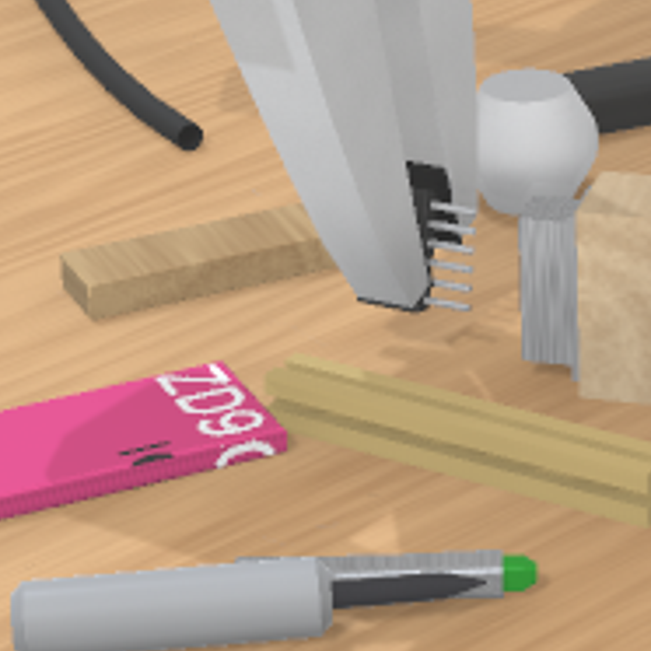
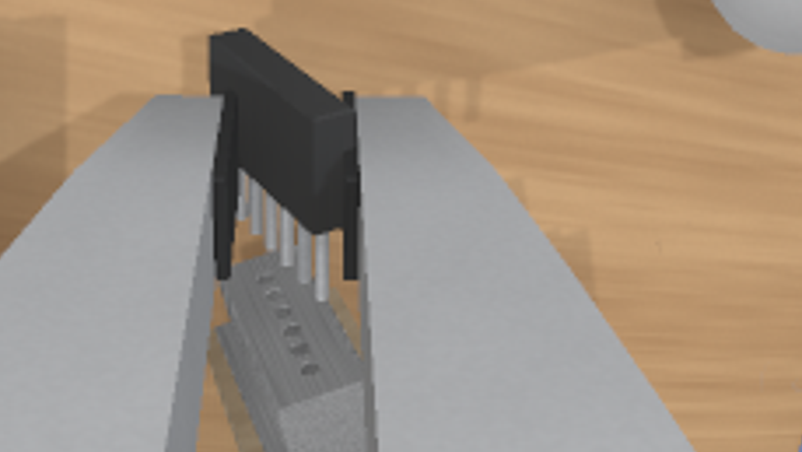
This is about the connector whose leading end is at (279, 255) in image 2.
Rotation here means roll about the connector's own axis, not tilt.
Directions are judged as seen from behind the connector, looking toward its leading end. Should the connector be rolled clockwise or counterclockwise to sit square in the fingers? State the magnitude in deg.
clockwise, 30 degrees

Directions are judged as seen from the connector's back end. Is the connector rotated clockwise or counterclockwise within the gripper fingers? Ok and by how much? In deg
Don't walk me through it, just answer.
counterclockwise, 30 degrees
